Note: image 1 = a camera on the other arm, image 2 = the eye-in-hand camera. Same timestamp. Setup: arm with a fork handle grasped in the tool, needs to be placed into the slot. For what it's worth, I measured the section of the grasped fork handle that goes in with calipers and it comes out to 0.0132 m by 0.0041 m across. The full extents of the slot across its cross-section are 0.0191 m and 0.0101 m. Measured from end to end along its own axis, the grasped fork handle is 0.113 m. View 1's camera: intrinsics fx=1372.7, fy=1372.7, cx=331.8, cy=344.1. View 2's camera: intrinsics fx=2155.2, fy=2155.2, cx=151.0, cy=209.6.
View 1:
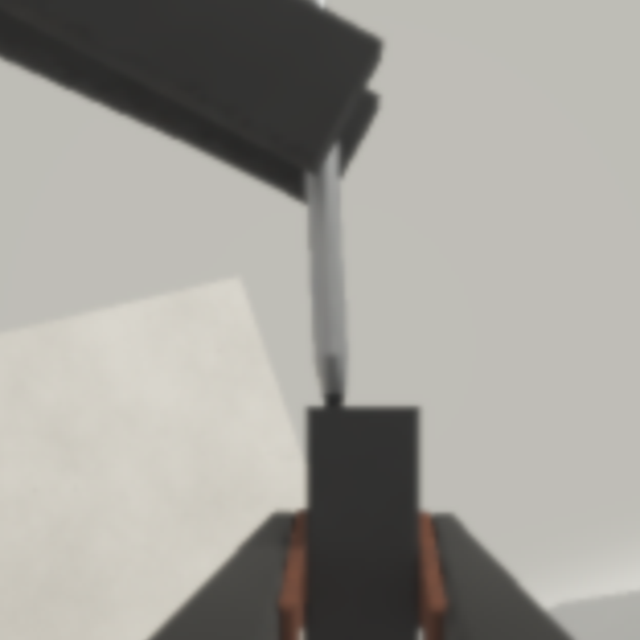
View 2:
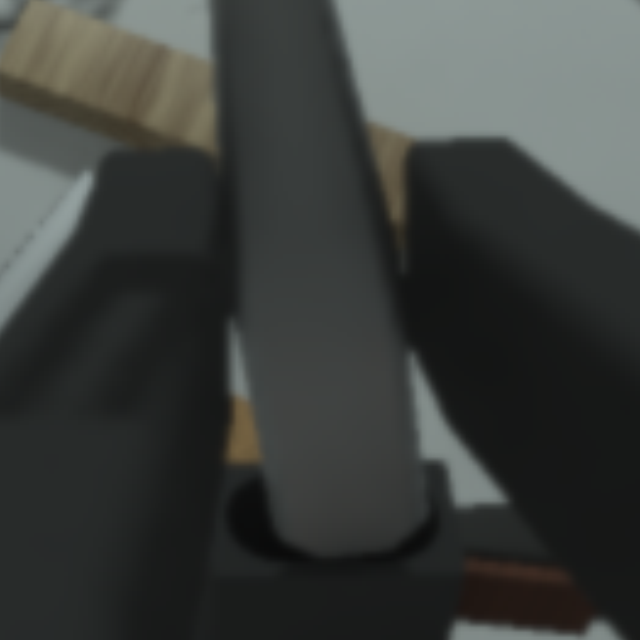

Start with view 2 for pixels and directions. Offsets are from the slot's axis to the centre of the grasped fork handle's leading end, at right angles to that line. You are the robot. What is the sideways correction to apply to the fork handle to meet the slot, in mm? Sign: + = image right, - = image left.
-2.2 mm

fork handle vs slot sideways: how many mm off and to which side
2.2 mm, right

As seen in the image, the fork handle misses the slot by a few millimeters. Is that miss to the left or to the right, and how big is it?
To the right, 2.2 mm

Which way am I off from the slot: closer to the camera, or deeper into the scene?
Closer to the camera.

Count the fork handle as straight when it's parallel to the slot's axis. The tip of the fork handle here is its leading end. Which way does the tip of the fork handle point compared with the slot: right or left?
Right

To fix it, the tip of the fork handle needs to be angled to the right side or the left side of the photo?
It needs to be angled to the left side.

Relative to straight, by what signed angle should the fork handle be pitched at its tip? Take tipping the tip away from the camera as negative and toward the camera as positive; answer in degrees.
+6°
